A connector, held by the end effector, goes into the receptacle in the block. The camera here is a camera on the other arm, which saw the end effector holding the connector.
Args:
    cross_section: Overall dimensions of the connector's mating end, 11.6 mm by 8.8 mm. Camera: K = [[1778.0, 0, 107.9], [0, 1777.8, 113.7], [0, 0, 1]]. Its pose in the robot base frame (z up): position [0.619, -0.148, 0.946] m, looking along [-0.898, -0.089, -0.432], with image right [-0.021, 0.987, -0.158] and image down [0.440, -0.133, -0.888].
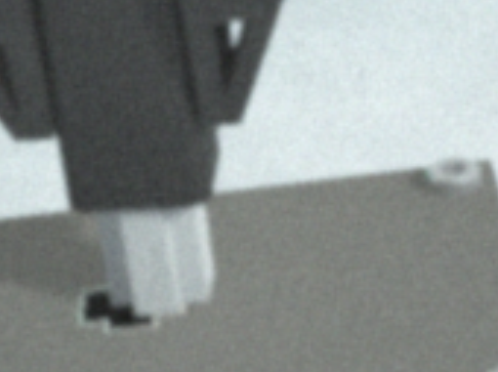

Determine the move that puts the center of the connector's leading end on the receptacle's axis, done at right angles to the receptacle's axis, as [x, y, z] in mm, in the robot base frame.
[1.4, -3.8, 0.0]

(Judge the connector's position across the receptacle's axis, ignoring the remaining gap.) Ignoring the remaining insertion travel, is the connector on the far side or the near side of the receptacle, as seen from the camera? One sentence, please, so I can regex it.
It is on the far side.

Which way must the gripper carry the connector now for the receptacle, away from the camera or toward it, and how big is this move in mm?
Toward the camera, 1.1 mm.

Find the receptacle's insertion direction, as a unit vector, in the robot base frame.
[0.00, 0.00, -1.00]

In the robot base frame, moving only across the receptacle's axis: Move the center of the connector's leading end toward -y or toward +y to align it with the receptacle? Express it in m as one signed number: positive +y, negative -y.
-0.0038

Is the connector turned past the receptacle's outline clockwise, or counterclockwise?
clockwise

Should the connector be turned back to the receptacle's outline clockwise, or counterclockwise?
counterclockwise

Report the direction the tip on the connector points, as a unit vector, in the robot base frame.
[-0.01, -0.01, -1.00]
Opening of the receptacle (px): (132, 302)
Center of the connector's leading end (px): (163, 290)
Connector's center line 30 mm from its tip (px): (128, 66)
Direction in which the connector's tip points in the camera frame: [0.15, 0.89, 0.44]
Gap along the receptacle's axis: 0.0002 m
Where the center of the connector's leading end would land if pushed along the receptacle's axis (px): (163, 291)
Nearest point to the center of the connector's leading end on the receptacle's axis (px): (131, 300)
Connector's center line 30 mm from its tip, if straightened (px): (125, 66)
